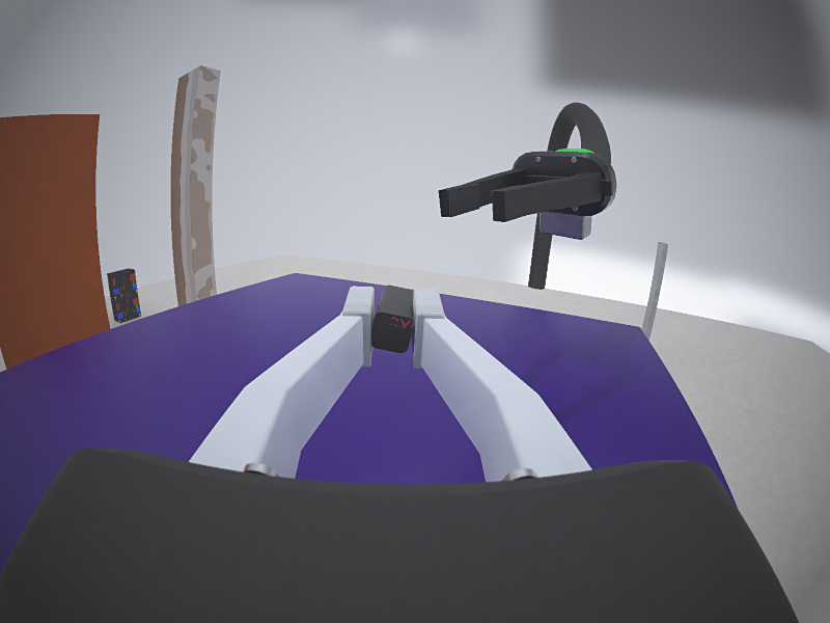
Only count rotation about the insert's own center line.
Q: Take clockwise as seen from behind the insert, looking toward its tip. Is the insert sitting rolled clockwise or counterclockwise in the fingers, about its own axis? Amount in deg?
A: clockwise, 10°
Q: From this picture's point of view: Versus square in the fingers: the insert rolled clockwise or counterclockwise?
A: clockwise
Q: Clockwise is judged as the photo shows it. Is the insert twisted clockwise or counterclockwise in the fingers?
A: clockwise
